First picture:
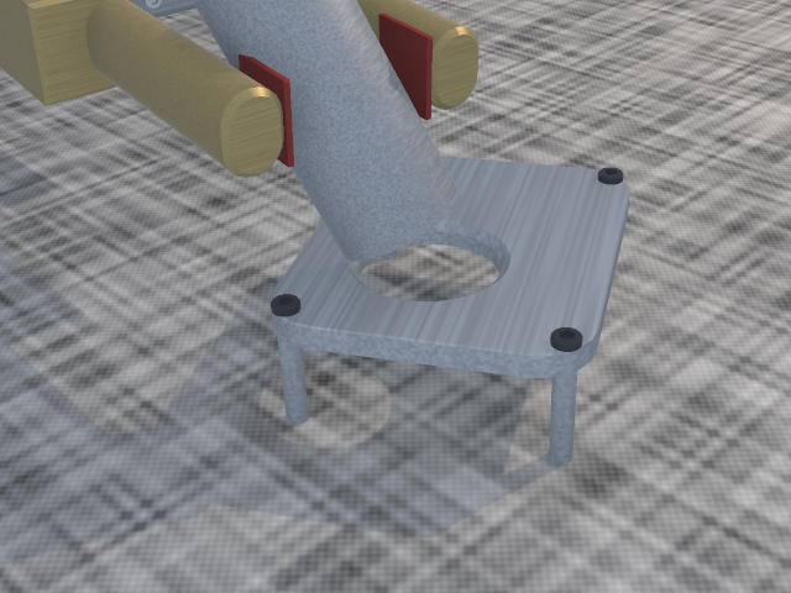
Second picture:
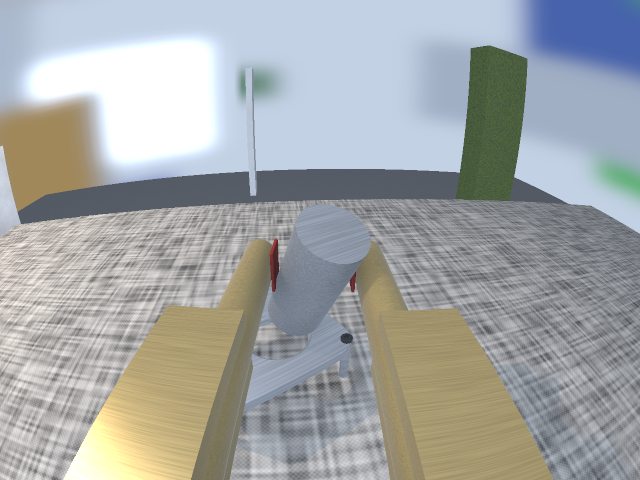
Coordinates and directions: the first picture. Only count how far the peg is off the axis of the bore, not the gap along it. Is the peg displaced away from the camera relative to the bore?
No
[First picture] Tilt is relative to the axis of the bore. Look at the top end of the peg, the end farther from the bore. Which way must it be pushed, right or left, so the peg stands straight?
Right
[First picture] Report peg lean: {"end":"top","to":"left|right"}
{"end":"top","to":"left"}
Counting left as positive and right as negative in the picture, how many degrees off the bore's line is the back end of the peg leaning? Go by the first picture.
26°
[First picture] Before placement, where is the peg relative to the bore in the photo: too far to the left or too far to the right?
It's too far to the left.
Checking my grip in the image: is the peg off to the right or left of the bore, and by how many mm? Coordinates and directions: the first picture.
Left, 5.7 mm
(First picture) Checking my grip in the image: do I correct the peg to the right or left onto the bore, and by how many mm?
Right, 5.7 mm
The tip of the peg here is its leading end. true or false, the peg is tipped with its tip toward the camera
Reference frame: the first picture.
true
